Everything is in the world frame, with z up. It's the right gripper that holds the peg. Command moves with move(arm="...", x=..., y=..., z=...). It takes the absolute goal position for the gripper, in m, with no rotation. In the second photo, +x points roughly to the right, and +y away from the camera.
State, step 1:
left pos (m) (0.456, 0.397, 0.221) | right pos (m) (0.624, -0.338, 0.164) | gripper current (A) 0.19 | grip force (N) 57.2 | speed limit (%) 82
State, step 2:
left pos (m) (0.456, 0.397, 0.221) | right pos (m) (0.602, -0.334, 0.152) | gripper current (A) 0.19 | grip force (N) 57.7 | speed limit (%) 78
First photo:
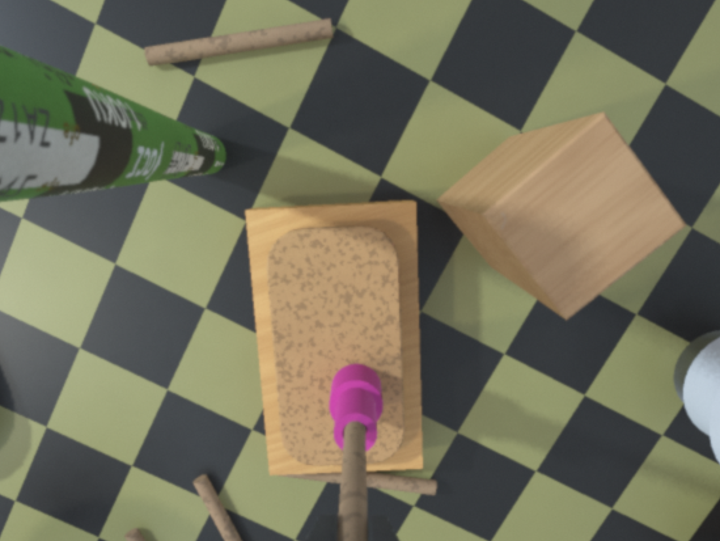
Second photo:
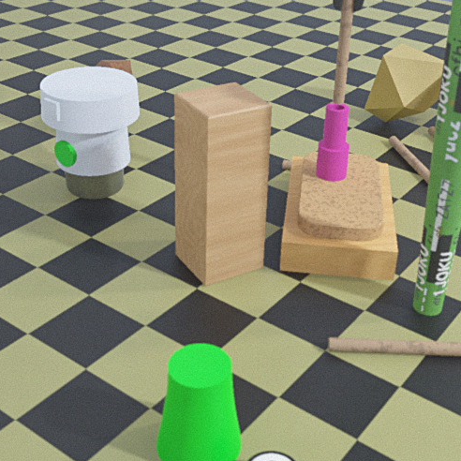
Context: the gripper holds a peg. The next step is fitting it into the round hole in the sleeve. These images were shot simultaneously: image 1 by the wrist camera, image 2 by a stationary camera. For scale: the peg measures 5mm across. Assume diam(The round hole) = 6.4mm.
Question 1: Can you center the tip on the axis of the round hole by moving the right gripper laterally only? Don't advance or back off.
move(arm="right", x=0.602, y=-0.332, z=0.152)

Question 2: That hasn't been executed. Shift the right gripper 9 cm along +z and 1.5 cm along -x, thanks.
move(arm="right", x=0.587, y=-0.334, z=0.242)
